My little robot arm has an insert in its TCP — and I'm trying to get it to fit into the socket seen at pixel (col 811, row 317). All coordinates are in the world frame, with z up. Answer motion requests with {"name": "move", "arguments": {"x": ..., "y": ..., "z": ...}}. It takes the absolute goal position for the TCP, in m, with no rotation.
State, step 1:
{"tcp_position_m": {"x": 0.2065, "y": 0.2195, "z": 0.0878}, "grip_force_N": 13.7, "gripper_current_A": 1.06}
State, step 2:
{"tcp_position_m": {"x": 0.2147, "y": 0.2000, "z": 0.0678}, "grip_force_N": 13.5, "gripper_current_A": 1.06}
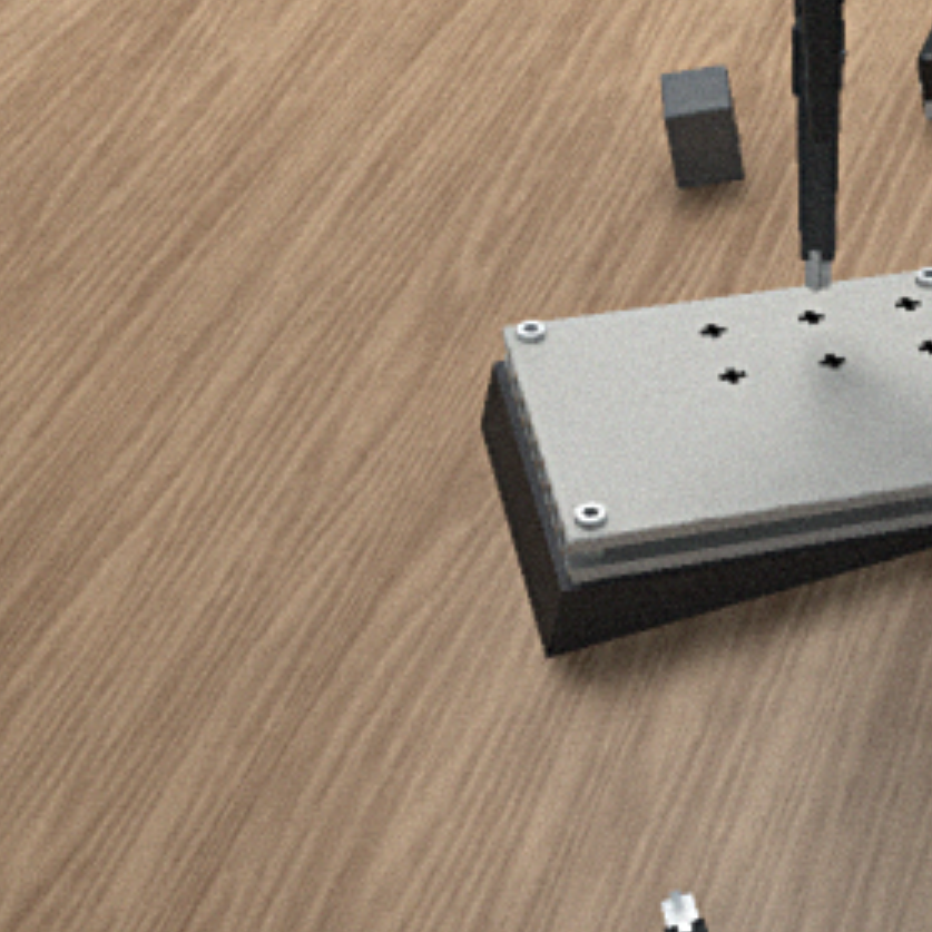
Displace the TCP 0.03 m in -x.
{"name": "move", "arguments": {"x": 0.1847, "y": 0.2000, "z": 0.0678}}
